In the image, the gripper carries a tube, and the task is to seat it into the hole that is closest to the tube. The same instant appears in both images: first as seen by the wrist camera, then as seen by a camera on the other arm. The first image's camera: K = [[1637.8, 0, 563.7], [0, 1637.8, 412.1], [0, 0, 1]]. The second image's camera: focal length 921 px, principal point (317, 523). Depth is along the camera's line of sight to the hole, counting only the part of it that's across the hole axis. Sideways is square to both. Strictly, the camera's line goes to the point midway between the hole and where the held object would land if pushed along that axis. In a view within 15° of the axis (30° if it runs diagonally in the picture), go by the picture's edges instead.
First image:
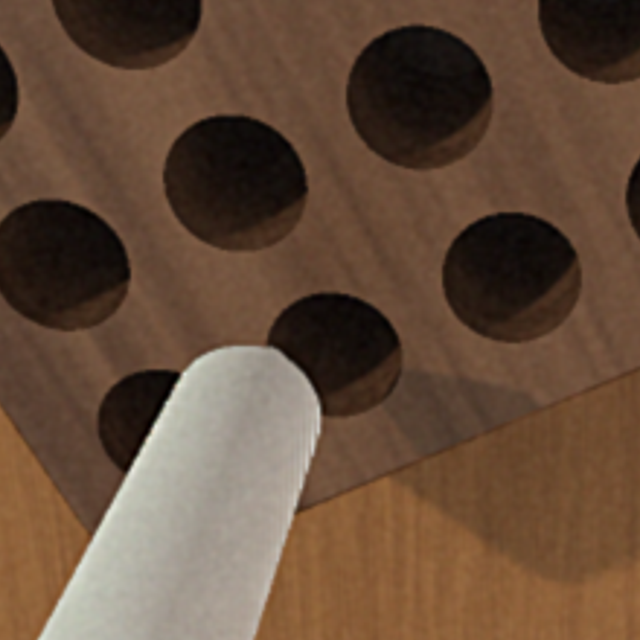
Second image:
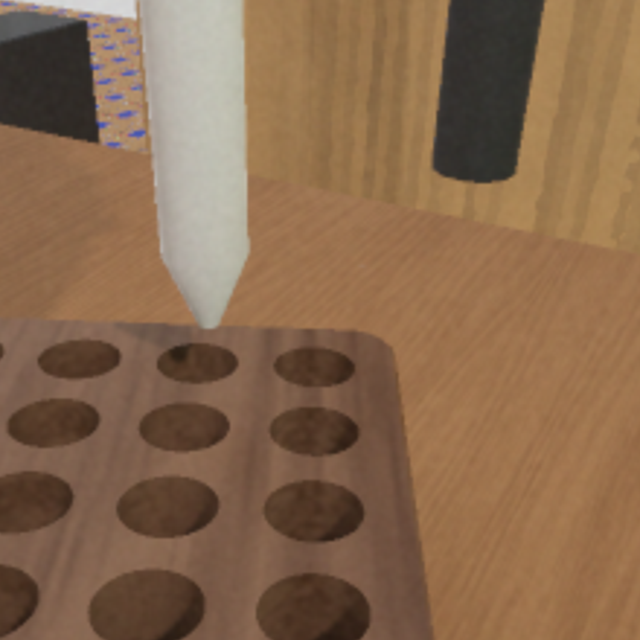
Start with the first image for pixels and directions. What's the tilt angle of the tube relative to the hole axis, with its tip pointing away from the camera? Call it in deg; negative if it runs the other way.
1
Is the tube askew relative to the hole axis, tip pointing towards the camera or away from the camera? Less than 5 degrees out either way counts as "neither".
neither
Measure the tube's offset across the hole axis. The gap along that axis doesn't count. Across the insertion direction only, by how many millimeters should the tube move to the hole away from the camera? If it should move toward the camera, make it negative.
+2.0 mm
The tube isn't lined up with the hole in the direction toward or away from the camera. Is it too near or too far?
Too near
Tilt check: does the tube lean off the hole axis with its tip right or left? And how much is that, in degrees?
right, 1 degree
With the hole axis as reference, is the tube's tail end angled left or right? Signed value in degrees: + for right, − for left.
-1
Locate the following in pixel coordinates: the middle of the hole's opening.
(334, 356)
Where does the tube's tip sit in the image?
(268, 363)
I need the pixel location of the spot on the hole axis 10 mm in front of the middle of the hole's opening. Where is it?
(322, 393)
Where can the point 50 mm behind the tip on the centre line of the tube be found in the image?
(163, 609)
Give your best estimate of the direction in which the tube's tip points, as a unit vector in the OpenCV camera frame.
[0.00, -0.41, 0.91]
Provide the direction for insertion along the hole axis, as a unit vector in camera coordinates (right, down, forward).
[0.00, -0.44, 0.90]
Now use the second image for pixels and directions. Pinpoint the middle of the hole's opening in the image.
(197, 362)
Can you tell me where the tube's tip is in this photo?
(208, 323)
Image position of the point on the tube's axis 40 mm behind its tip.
(195, 83)
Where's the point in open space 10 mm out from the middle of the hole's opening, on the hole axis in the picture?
(195, 314)
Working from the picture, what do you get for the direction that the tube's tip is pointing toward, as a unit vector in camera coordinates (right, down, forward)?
[-0.03, 0.76, 0.65]
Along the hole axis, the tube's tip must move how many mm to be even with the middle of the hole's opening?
11.3 mm
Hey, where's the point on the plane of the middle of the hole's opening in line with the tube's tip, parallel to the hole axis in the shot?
(210, 379)
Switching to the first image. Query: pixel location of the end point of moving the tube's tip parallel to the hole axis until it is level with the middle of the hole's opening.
(284, 321)
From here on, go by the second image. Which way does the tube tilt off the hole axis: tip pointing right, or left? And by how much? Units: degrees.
right, 1 degree
